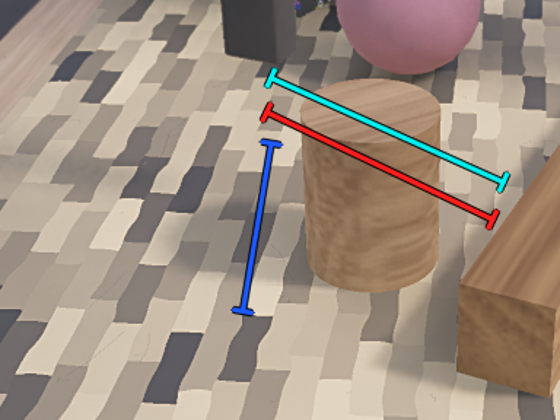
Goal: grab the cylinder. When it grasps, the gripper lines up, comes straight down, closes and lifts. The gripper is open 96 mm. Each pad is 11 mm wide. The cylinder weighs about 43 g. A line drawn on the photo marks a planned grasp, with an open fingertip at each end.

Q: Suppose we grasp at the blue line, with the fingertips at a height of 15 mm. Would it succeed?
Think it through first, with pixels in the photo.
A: Open fingertips: (271, 143) and (242, 311)
Way in: clear.
Between the pads: nothing. They close 9 mm to the side of it.
Answer: No
